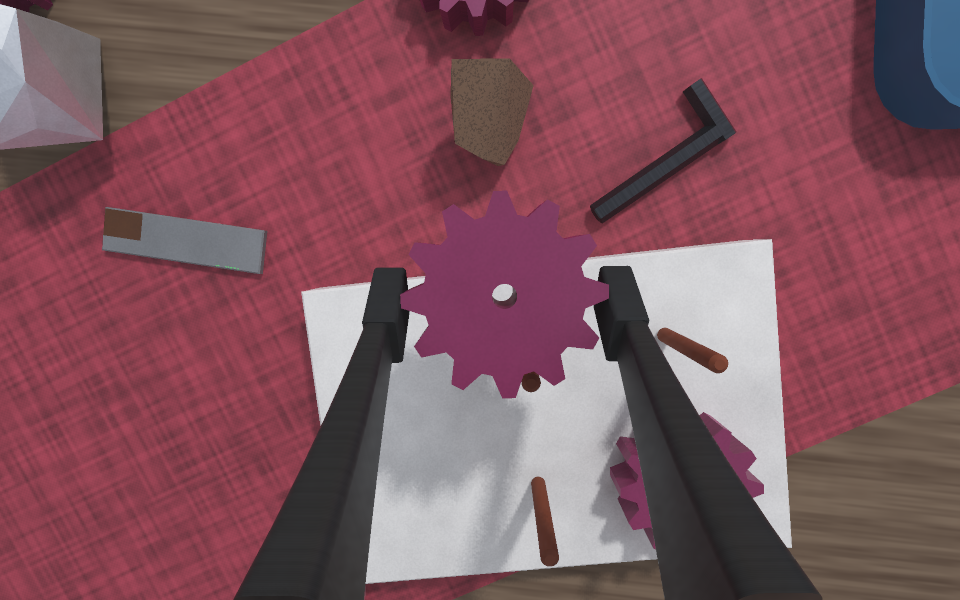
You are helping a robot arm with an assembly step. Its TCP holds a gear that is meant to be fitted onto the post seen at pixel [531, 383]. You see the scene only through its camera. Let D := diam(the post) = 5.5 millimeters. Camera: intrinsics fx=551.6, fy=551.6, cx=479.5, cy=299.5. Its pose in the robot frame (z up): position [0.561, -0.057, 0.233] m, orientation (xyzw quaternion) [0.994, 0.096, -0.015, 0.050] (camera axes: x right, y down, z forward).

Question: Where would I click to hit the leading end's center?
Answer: [501, 290]
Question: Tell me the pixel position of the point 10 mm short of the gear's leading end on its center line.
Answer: [503, 293]
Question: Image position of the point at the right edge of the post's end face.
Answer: [536, 383]
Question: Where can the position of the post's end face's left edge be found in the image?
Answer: [526, 383]
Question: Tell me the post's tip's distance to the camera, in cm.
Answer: 15.9 cm
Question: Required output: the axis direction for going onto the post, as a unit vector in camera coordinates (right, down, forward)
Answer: [0.04, -0.10, 0.99]
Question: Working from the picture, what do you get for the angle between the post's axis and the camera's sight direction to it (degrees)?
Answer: 14
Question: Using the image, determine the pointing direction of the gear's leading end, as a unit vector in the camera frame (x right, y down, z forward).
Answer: [0.00, -0.10, 1.00]
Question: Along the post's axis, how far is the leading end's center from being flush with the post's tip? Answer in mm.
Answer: Can't tell exactly when looking along the axis: probably 0 to 15 mm. A side view would help.
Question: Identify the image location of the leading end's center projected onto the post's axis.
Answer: [532, 387]
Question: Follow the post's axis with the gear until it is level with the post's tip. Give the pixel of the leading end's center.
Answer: [501, 289]
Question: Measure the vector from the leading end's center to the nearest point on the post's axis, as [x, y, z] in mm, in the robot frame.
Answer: [13.5, -24.9, 0.0]
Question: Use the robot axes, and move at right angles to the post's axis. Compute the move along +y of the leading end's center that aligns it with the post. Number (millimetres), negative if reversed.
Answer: -25
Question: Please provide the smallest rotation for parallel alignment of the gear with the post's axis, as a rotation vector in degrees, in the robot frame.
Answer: [0, -2, 0]
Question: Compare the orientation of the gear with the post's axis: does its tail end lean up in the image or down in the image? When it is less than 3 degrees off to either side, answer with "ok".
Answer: ok
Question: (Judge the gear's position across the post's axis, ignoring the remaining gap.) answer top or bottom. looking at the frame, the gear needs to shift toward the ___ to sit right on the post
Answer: bottom
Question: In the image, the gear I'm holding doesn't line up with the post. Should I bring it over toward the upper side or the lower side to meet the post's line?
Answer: lower
